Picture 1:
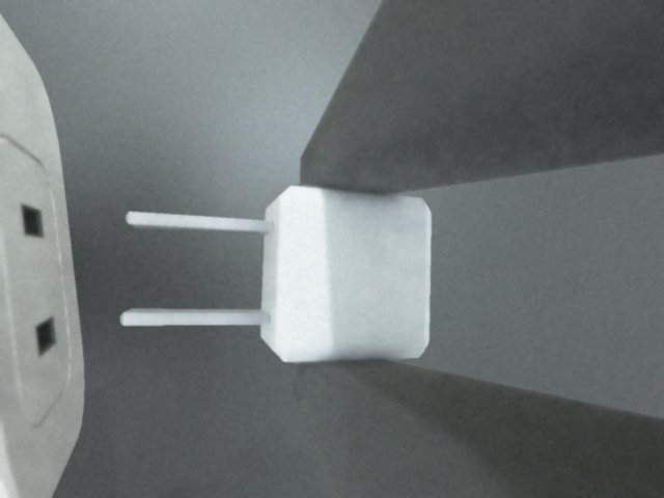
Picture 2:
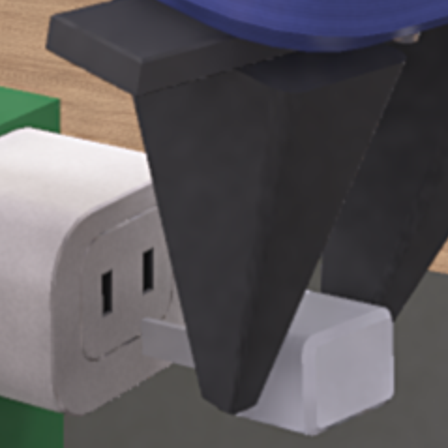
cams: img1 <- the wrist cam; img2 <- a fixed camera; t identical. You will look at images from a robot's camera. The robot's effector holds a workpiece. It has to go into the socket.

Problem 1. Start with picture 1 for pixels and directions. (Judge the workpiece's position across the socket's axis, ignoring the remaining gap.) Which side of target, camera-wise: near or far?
Far.

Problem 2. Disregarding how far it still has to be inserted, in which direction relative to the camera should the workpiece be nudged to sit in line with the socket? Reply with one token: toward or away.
toward

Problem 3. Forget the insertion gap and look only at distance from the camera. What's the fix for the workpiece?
Move it toward the camera.

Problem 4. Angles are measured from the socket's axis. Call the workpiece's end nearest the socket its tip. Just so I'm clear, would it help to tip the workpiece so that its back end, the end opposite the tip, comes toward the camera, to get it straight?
No

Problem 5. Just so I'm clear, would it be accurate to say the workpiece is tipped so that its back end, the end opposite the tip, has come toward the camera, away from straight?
Yes

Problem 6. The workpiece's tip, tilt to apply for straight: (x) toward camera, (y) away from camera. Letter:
x

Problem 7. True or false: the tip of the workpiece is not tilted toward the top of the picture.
False

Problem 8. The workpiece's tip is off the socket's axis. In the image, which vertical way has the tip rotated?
Up
